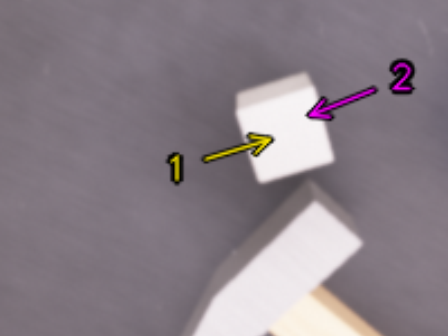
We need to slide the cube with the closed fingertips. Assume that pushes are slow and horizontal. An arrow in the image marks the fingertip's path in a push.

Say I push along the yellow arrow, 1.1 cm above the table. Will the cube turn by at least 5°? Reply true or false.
true
